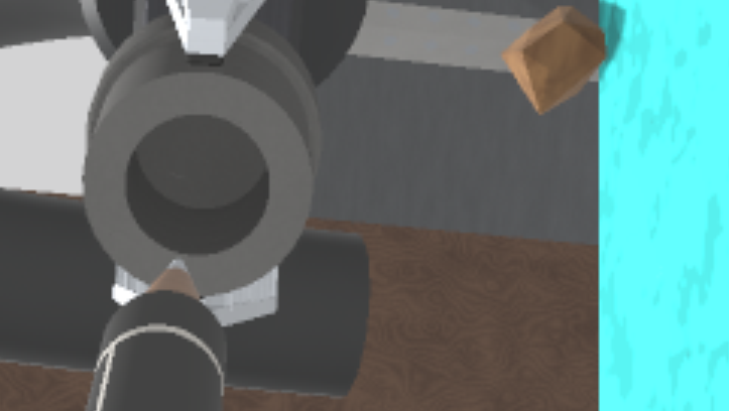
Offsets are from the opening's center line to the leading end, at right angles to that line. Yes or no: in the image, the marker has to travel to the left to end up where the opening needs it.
No
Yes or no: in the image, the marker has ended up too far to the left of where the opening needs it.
Yes
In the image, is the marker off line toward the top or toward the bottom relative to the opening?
Toward the bottom
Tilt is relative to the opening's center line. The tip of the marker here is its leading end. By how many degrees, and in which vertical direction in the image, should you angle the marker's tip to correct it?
2° down
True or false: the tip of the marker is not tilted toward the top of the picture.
False
